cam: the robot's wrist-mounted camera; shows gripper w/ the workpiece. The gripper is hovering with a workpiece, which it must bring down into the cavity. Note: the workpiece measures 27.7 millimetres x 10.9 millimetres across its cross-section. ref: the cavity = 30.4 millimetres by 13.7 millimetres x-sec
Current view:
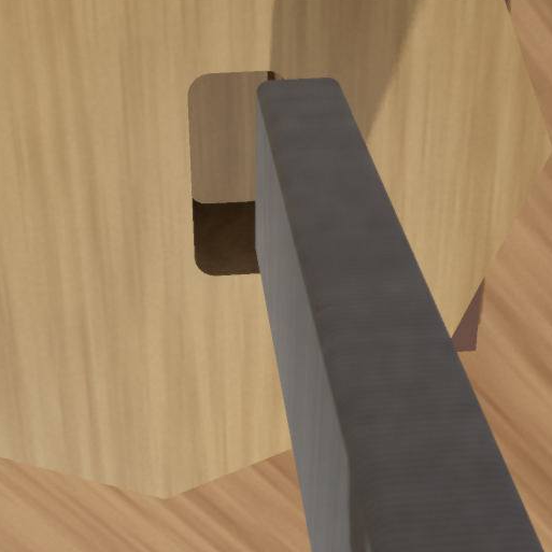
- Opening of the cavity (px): [240, 177]
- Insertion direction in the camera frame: [-0.06, -0.38, 0.92]
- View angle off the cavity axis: 23 degrees
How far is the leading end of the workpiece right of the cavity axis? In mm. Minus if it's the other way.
7.5
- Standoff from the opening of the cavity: 3.6 mm
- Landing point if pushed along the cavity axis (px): [292, 161]
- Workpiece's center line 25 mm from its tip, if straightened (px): [328, 257]
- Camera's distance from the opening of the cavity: 12.8 cm
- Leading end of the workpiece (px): [295, 171]
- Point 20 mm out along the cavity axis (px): [254, 242]
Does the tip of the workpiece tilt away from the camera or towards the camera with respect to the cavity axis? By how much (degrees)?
8 degrees towards
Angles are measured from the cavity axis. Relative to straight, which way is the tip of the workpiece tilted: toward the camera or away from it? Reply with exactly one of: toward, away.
toward
